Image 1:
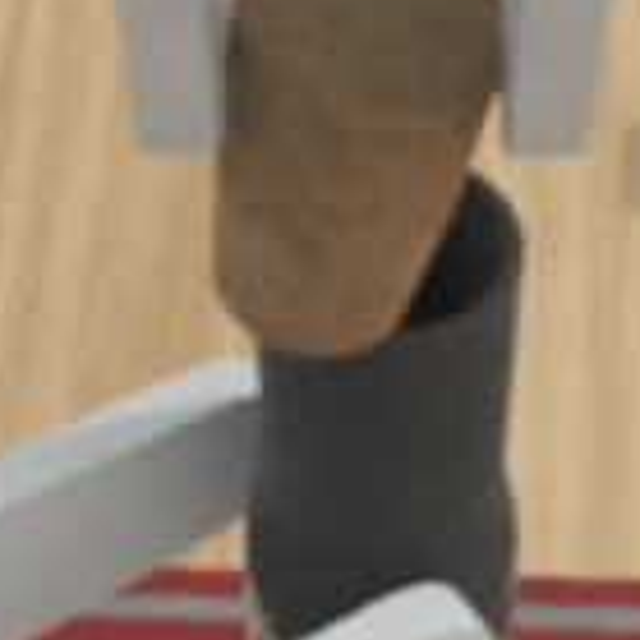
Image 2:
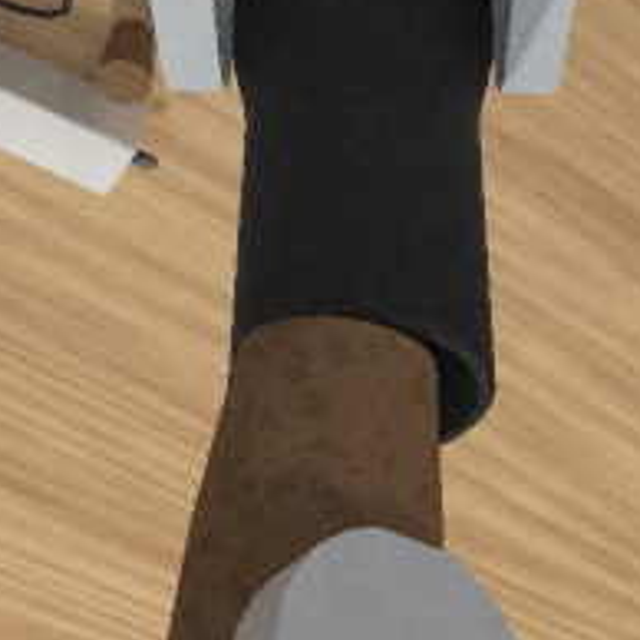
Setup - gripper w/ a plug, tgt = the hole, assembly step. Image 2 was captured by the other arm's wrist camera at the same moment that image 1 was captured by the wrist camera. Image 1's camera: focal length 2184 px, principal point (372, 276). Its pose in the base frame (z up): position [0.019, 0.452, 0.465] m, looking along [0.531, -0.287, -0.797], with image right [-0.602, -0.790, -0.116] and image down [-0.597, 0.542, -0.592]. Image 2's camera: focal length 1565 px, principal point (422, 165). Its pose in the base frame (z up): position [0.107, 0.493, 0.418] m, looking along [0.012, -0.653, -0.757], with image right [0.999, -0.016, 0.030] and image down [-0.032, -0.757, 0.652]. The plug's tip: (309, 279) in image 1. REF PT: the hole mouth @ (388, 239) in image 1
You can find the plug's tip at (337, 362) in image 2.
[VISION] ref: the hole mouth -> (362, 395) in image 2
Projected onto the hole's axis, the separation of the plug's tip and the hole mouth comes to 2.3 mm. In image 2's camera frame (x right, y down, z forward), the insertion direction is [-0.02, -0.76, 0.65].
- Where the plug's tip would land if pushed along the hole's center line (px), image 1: (310, 301)
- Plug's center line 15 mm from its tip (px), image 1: (346, 127)
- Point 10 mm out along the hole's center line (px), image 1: (390, 141)
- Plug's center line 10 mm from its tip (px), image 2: (321, 501)
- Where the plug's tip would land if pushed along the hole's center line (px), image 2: (337, 334)
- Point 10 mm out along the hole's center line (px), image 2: (361, 518)
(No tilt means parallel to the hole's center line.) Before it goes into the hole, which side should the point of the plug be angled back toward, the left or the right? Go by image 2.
It should be angled back toward the left.
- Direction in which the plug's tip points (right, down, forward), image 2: [0.07, -0.84, 0.54]
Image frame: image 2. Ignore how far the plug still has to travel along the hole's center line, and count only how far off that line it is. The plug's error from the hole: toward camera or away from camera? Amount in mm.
Toward camera, 7.9 mm.
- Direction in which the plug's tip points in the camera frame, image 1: [-0.18, 0.66, 0.73]
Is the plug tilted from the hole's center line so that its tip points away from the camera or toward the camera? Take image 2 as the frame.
Toward
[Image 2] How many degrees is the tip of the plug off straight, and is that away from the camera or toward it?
8.3°, toward the camera
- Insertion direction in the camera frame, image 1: [-0.01, 0.66, 0.75]
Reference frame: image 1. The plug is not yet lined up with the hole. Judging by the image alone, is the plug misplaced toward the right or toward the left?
Toward the left
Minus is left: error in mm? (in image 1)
-5.6 mm
